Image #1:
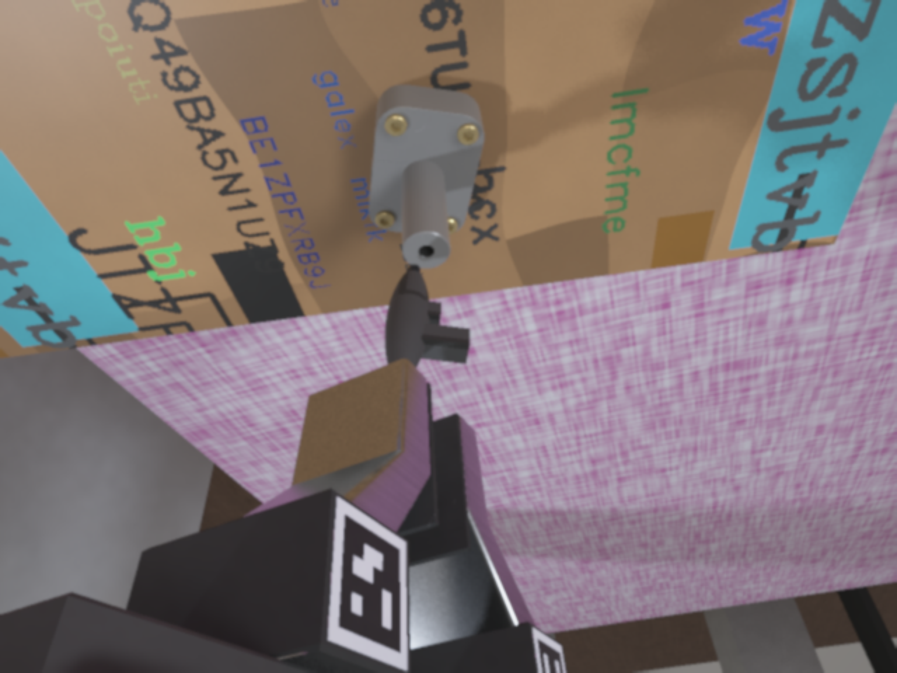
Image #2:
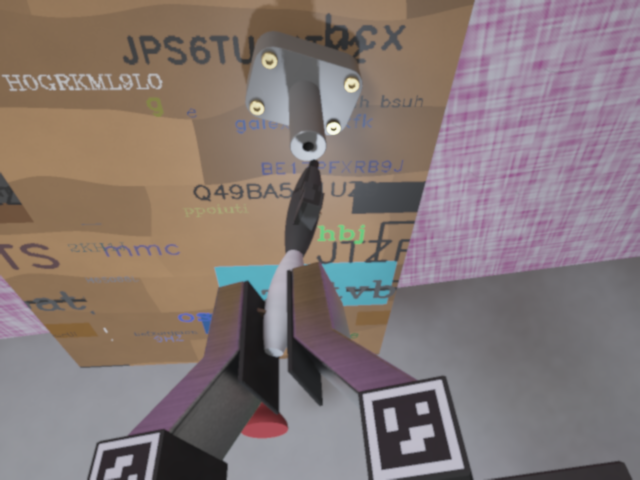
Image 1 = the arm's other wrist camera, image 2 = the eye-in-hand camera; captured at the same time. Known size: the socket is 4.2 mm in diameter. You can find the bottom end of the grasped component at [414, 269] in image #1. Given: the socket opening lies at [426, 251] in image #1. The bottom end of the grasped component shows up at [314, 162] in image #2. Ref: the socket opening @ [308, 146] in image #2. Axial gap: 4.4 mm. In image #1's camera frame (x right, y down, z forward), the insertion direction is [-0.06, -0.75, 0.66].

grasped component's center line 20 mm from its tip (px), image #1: [408, 311]
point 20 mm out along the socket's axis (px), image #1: [428, 302]
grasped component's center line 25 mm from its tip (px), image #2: [303, 213]
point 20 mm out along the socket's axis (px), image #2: [310, 183]
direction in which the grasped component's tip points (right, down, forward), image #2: [0.13, -0.77, 0.62]
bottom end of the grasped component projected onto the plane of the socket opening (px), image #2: [313, 155]
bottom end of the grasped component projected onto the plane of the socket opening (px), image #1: [413, 258]
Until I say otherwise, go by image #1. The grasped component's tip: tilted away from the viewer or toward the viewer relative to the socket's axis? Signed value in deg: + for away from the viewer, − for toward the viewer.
10.7
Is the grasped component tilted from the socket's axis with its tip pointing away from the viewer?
yes
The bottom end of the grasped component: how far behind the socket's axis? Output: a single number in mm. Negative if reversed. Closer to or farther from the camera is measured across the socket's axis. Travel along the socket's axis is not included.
2.6
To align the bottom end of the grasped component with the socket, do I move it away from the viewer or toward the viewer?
toward
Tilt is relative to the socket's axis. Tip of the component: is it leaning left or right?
Right.
